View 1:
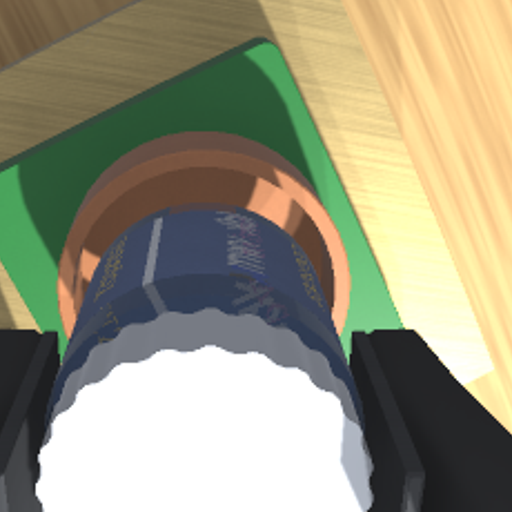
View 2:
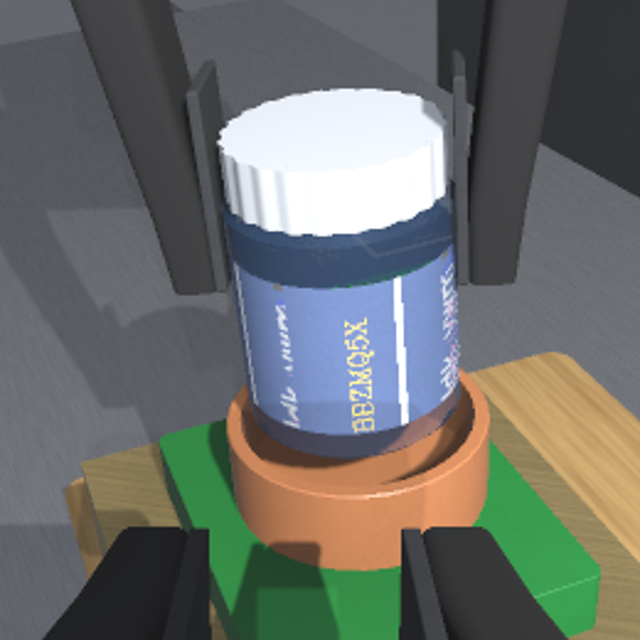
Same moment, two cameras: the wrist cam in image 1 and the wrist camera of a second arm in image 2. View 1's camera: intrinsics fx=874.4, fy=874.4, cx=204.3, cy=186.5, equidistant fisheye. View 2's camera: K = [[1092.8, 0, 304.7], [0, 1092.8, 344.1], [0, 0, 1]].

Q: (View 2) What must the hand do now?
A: It's lined up and straight, so guide it straight in.
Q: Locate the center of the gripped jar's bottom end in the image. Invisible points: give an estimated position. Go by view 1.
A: (204, 313)
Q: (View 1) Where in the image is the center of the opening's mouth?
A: (204, 295)
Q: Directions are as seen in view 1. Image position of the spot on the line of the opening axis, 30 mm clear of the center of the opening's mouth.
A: (209, 361)
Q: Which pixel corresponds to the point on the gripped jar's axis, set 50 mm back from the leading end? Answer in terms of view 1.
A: (204, 446)
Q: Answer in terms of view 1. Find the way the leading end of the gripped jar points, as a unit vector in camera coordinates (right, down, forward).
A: [0.00, -0.24, 0.97]
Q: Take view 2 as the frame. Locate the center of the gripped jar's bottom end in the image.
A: (355, 399)
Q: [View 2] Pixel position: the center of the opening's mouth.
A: (356, 411)
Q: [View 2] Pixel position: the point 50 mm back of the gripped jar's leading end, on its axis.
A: (337, 191)
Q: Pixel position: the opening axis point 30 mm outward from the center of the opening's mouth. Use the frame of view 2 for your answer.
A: (351, 295)
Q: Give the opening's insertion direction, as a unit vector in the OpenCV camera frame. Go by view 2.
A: [0.07, 0.84, 0.53]
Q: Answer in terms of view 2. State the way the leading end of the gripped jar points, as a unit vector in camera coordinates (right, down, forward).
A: [0.09, 0.84, 0.53]
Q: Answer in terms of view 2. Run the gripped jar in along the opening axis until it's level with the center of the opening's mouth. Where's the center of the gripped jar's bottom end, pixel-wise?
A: (356, 416)
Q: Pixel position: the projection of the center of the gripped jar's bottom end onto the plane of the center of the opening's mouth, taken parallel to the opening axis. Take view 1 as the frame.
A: (204, 304)
